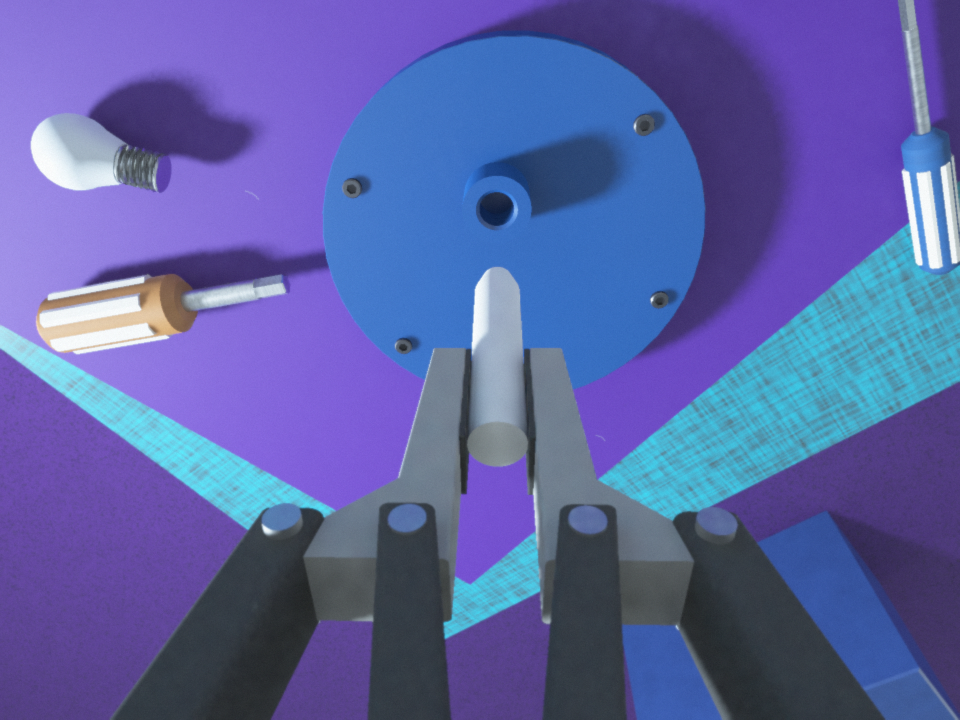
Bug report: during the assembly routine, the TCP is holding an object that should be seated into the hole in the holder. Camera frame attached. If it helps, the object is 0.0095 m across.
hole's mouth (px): (496, 210)
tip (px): (497, 279)
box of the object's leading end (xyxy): [482, 266, 512, 292]
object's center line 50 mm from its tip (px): (497, 430)
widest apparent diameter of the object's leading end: 29 px
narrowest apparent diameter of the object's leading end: 26 px
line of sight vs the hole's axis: 19°
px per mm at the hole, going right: 3.6
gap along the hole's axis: 43.3 mm
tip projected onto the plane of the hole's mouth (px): (497, 214)
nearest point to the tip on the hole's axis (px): (496, 275)
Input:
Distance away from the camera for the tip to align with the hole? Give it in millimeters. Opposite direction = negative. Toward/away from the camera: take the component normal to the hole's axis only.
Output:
-1.1
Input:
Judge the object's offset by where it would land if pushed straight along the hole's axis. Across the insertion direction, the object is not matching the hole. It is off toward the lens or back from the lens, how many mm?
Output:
Back from the lens, 1.1 mm.
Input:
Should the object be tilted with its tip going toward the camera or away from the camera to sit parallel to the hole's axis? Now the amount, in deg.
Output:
away, 4°
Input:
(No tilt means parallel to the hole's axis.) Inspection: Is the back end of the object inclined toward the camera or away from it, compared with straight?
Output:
The back end is inclined 4° away from the camera.
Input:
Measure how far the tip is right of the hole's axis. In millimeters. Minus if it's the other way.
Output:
0.3
